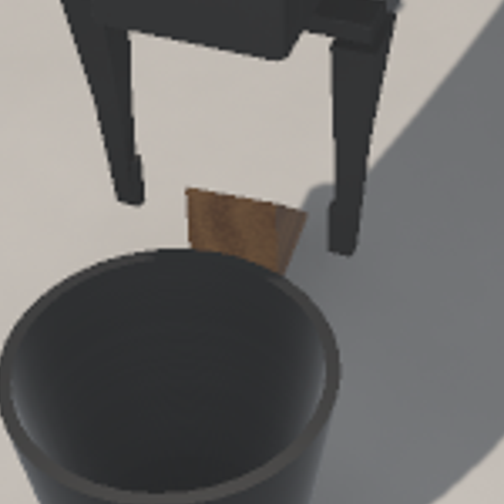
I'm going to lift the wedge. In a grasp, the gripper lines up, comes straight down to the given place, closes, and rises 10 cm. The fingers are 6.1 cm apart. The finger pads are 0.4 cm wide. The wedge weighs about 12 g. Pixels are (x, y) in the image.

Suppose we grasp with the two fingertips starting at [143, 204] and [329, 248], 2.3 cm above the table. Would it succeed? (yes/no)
yes
